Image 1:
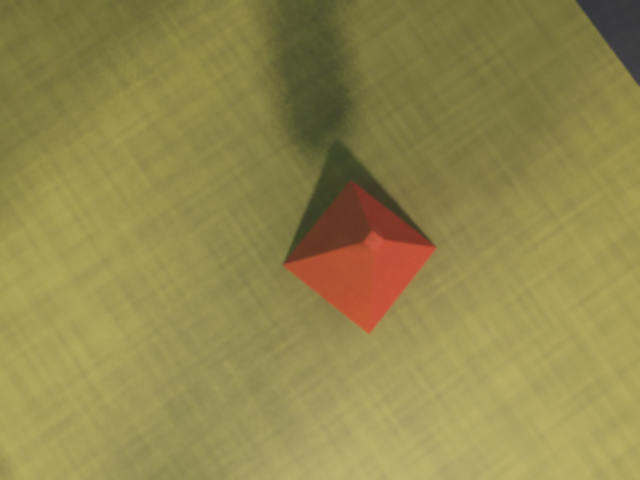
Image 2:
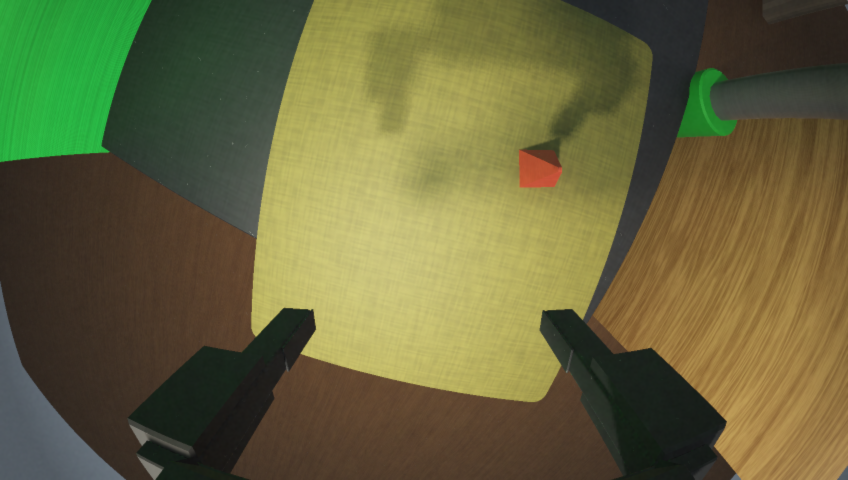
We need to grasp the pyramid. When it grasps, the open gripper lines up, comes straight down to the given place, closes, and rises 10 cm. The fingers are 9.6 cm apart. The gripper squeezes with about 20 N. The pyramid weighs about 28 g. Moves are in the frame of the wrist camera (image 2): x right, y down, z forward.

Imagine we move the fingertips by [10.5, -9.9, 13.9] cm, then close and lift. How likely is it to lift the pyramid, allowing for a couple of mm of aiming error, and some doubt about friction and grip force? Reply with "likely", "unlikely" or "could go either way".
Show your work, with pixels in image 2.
Open fingertips: [492, 164] and [590, 170]
Their height above the table: 3.7 cm
Way in: clear.
The fingers overlap it by 2.3 cm from their tips.
Width at the pads: 1.6 cm
Once gripped, the pads press on it about 15° from head-on.
Weight: about 28 g
Center of mass: [542, 168], 0.2 cm horizontally from the middle of where it's gripped
The pads can hold that.
Answer: likely

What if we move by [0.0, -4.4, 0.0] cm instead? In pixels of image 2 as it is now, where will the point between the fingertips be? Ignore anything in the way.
[427, 214]

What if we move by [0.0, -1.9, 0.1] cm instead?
[427, 277]

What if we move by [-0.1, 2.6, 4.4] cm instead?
[425, 348]

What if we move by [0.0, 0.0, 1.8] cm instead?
[427, 313]
